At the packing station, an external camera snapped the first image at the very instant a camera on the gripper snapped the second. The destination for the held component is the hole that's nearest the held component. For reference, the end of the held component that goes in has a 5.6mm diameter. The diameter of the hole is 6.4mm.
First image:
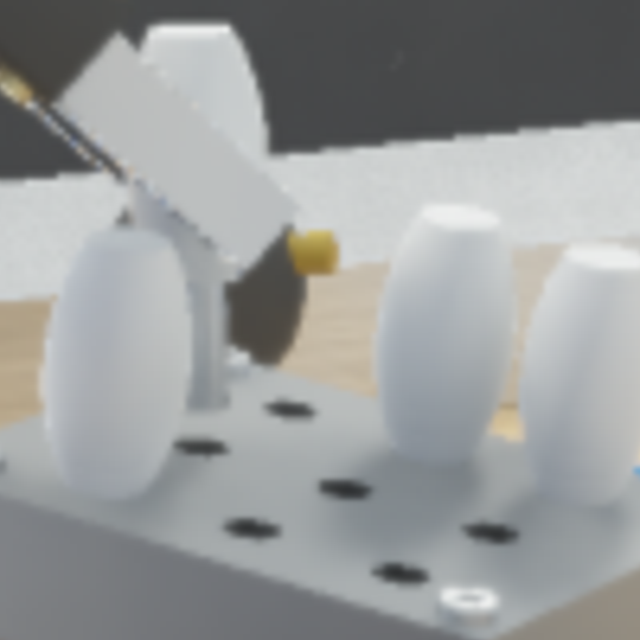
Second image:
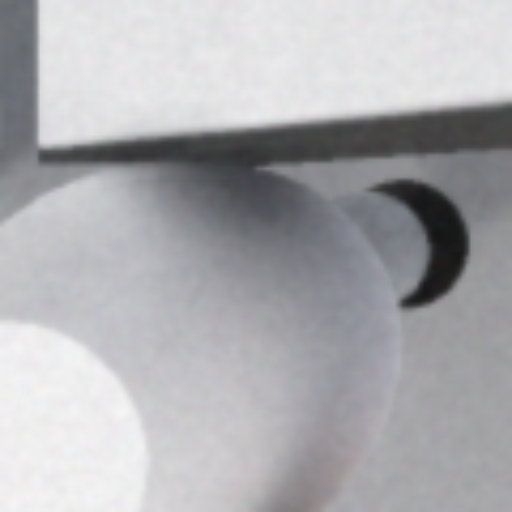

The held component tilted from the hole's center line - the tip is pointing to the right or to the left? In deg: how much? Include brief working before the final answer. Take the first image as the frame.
Tip at (204, 408)
30 mm back along its center line: (194, 145)
If it were straight, that would be at (232, 152)
The difference has a component of 38.6 px to the left
At about 9.1 px/mm, that's 38.6 / 9.1 = 4.2 mm
Its tail end leans asin(4.2 / 30) = 8° that way, so its tip points to the right
So: Right, 8°
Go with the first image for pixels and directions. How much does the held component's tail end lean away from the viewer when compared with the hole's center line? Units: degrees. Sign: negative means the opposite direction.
6
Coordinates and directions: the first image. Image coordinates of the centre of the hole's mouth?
(200, 446)
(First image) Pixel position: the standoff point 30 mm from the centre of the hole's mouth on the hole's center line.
(228, 191)
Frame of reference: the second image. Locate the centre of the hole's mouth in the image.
(401, 244)
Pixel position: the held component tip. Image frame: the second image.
(368, 248)
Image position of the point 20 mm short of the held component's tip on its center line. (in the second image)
(234, 326)
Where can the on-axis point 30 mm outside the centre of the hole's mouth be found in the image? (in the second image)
(139, 244)
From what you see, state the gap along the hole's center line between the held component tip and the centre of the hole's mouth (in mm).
4.4 mm
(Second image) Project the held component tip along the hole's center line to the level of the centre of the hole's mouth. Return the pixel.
(400, 248)
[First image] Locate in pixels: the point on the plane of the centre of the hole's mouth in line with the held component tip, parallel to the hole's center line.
(199, 445)
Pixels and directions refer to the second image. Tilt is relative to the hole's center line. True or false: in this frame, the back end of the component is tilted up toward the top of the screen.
False
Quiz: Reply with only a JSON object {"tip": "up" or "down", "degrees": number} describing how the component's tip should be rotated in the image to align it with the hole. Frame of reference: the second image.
{"tip": "down", "degrees": 9}
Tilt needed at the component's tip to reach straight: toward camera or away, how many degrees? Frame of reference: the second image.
Toward, 4°
